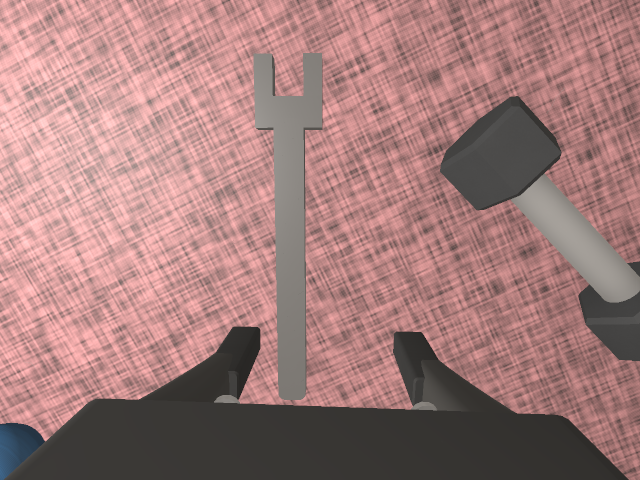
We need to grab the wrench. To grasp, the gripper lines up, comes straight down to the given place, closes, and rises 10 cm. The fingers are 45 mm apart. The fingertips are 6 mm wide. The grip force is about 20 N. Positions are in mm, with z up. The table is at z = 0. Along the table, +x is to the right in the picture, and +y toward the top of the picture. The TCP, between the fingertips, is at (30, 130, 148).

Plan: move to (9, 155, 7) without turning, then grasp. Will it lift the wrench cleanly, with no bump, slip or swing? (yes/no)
yes

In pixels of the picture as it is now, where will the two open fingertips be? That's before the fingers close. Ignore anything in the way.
(266, 220) and (331, 222)

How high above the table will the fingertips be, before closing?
7 mm

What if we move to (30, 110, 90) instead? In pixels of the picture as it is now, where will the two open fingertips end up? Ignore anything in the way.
(282, 327) and (373, 330)

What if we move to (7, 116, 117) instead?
(220, 337) and (325, 341)

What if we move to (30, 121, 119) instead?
(273, 329) and (381, 332)

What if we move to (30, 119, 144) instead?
(263, 361) and (390, 365)
